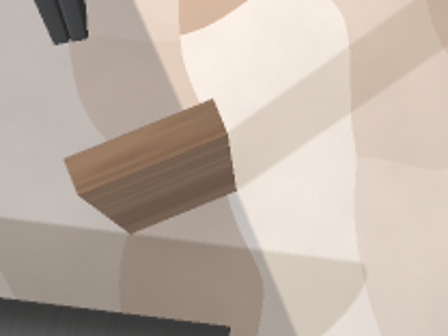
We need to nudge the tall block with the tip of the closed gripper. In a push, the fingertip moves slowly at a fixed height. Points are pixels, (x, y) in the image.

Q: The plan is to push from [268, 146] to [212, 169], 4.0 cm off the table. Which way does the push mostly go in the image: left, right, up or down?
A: left

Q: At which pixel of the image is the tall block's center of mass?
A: [164, 177]

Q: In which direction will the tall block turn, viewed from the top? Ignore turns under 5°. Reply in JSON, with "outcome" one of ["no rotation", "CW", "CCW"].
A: {"outcome": "no rotation"}
